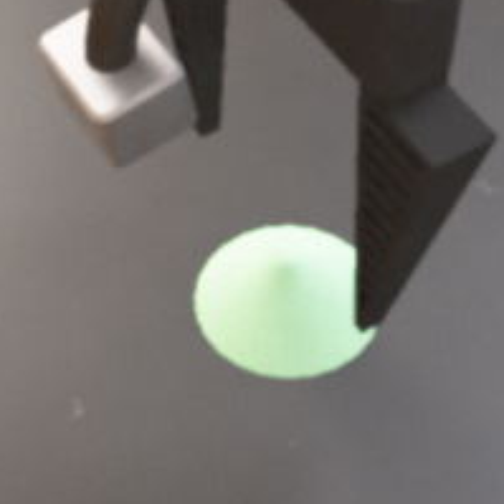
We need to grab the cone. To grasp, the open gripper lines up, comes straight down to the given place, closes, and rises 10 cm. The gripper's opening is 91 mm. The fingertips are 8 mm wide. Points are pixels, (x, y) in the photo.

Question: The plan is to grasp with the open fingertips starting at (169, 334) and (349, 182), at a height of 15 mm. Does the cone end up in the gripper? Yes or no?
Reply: No
